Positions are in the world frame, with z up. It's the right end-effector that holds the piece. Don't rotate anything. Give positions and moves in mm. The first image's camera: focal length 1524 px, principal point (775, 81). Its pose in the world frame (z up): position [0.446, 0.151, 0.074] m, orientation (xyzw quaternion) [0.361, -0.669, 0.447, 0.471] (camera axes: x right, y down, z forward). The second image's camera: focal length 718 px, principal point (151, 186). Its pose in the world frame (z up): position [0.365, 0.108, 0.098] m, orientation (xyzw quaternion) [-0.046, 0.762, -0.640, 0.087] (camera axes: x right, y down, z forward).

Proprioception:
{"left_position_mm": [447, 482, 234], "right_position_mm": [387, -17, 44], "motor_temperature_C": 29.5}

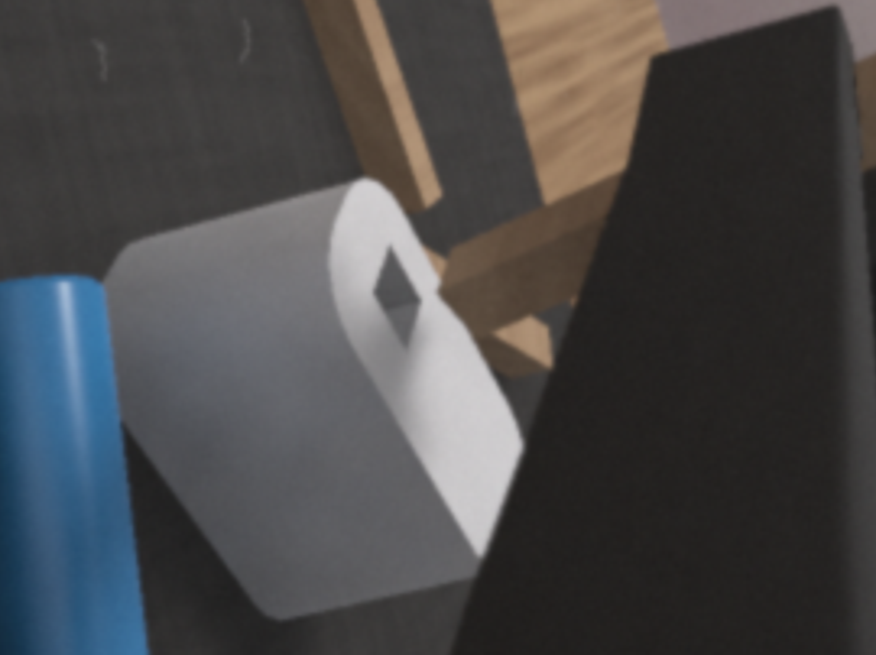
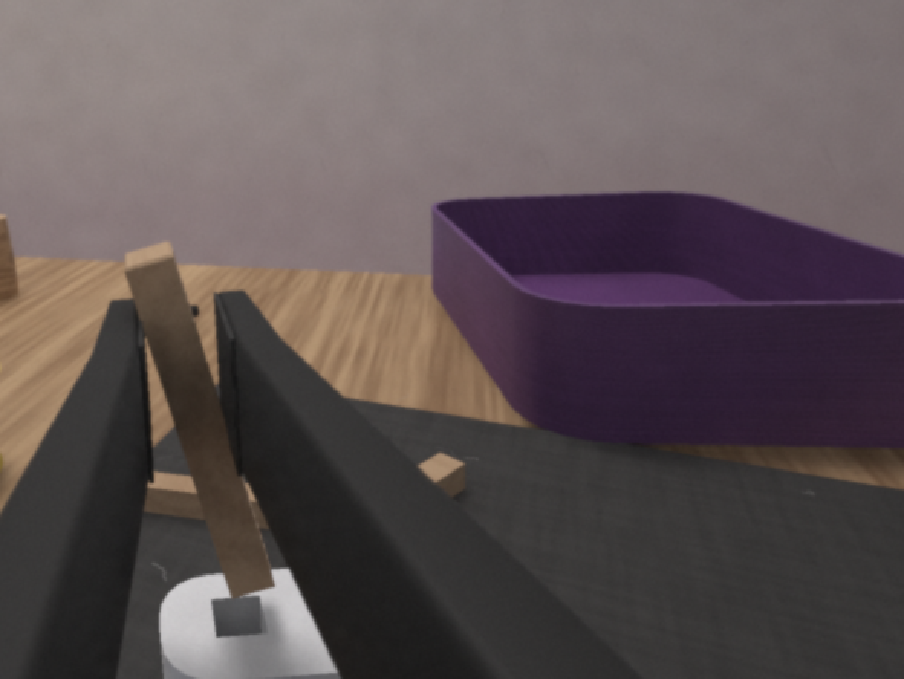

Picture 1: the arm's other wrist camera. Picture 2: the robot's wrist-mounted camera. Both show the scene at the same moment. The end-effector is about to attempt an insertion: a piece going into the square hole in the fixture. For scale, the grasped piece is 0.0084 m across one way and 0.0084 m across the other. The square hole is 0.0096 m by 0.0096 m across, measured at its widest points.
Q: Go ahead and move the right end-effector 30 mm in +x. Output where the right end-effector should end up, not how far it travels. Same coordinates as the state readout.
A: [417, -17, 44]
